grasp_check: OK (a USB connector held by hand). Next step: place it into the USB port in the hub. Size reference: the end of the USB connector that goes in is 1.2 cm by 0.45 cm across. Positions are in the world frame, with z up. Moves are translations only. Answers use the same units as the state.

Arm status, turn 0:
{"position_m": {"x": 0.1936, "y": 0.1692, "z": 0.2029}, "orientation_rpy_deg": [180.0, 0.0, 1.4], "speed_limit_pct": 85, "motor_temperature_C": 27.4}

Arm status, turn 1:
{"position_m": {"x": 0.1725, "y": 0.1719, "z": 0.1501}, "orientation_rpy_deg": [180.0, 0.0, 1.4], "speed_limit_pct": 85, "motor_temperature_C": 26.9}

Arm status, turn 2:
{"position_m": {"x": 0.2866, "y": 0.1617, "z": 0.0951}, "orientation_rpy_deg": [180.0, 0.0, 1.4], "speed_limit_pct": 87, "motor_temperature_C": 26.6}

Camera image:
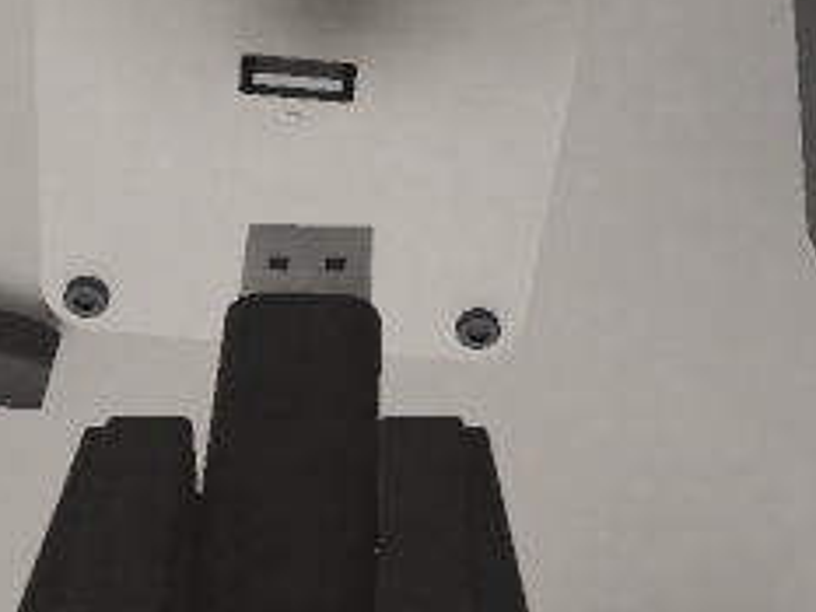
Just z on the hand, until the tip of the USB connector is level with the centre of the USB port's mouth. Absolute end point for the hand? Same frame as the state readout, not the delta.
{"x": 0.2866, "y": 0.1617, "z": 0.0730}
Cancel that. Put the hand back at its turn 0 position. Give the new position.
{"x": 0.1936, "y": 0.1692, "z": 0.2029}
